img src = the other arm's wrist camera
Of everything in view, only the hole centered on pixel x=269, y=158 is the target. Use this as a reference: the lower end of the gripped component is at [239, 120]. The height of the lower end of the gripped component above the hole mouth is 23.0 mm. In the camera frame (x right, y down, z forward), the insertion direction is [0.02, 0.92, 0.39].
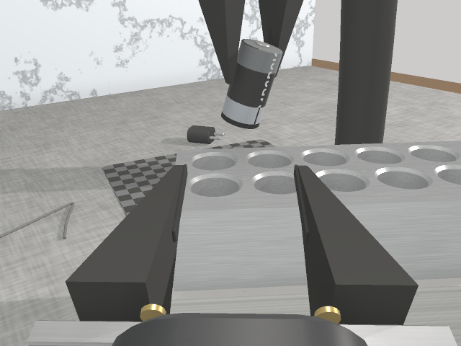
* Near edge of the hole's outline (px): [270, 166]
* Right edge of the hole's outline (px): [291, 158]
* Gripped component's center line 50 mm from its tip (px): [262, 45]
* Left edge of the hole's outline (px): [248, 158]
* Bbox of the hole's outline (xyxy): [248, 151, 291, 166]
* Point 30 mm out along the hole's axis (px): [270, 114]
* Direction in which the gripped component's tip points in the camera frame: [-0.26, 0.85, 0.46]
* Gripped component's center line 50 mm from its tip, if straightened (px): [239, 41]
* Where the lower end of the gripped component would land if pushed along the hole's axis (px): [240, 153]

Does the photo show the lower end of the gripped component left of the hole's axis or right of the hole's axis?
Left

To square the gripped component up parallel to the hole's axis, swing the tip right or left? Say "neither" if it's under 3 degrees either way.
Right

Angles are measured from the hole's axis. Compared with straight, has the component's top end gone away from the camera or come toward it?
Toward

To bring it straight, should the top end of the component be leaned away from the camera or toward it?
Lean it 4 degrees away from the camera.

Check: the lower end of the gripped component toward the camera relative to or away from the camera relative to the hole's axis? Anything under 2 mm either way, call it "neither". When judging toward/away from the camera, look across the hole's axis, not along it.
Away

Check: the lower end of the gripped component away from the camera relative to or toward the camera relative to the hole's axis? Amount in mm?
Away, 9.9 mm
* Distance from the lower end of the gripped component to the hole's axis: 22.0 mm
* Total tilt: 17 degrees
